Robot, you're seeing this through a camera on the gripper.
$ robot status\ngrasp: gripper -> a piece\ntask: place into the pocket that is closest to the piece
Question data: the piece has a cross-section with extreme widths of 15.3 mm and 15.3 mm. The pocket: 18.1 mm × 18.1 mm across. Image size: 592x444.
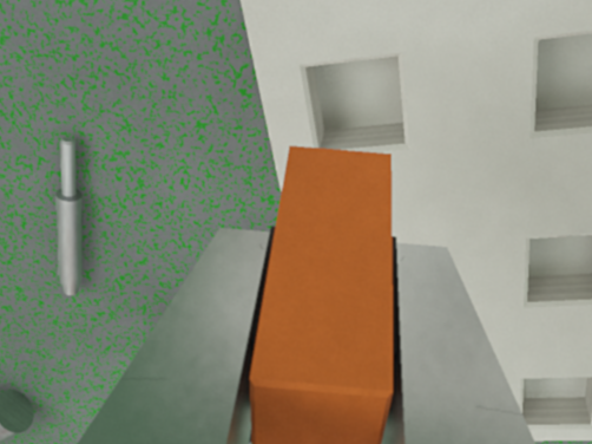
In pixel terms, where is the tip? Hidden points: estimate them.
(336, 189)
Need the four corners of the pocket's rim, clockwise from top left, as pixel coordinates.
(304, 68), (398, 57), (405, 145), (318, 153)
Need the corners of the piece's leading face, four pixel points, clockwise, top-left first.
(293, 146), (387, 154), (376, 228), (290, 220)
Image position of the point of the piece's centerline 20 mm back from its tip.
(329, 276)
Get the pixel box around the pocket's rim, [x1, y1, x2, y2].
[304, 57, 405, 153]
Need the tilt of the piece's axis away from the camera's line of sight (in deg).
36
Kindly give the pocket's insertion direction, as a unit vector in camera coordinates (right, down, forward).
[0.13, -0.65, 0.75]
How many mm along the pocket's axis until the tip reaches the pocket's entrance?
36.8 mm
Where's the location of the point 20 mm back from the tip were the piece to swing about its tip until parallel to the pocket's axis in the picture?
(322, 264)
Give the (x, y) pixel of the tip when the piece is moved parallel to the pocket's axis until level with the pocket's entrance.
(354, 93)
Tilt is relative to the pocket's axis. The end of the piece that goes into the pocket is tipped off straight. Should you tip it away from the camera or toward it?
away
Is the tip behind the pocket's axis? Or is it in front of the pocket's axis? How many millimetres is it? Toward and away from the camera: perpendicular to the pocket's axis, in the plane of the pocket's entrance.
2.8 mm in front
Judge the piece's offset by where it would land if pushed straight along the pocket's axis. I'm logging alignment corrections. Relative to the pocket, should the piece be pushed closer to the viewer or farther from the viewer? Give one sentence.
It should be pushed farther from the viewer.
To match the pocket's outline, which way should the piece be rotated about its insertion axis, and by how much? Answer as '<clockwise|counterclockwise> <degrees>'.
counterclockwise 12
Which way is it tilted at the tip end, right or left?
left
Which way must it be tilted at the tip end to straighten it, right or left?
right
